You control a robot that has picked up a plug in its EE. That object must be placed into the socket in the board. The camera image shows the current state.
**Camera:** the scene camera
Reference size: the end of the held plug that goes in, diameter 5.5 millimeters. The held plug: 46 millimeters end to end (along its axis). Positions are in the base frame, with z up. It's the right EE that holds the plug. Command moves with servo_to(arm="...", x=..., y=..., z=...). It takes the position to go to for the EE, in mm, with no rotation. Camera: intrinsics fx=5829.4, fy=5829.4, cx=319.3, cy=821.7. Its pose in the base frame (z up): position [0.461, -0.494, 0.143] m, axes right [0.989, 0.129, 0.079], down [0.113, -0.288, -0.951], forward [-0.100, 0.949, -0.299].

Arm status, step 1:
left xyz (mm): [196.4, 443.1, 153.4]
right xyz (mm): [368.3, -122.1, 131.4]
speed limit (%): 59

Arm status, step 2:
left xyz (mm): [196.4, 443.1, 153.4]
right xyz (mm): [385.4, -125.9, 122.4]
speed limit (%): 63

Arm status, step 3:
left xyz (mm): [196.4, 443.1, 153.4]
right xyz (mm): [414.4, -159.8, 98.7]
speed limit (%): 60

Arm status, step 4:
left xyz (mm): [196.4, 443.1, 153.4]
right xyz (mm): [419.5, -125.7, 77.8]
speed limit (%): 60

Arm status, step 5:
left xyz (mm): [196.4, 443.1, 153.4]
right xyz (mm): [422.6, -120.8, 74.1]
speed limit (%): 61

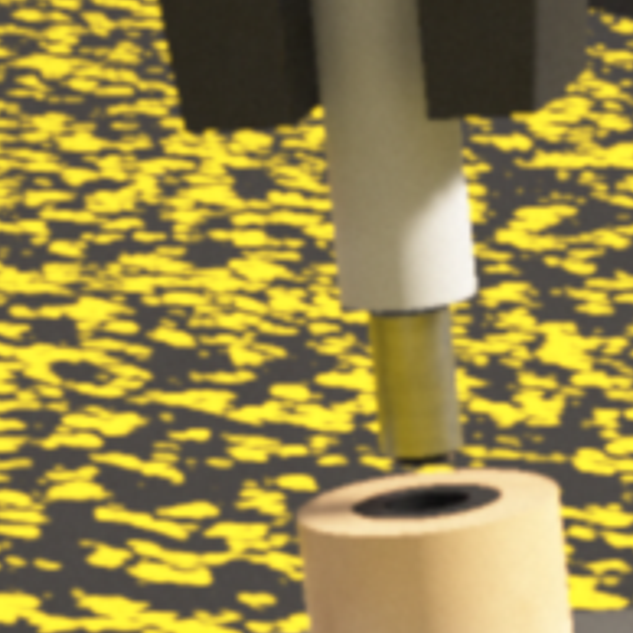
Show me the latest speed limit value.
61%

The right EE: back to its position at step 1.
servo_to(arm="right", x=368.3, y=-122.1, z=131.4)

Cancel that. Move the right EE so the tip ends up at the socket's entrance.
servo_to(arm="right", x=423.1, y=-120.9, z=71.3)
